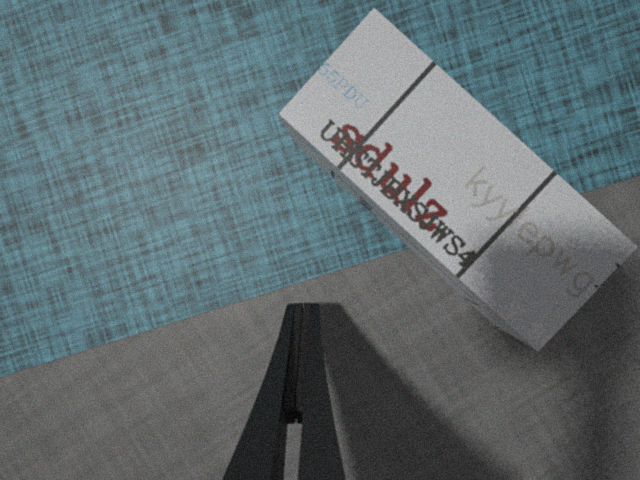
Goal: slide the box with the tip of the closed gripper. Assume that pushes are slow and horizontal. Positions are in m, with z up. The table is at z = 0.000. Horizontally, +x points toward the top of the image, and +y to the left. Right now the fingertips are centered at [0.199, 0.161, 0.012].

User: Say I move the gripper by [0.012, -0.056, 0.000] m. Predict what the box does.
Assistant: It slides, and turns counterclockwise by about 20° (seen from above).

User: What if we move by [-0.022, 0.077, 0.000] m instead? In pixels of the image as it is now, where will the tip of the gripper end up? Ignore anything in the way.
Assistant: [41, 383]
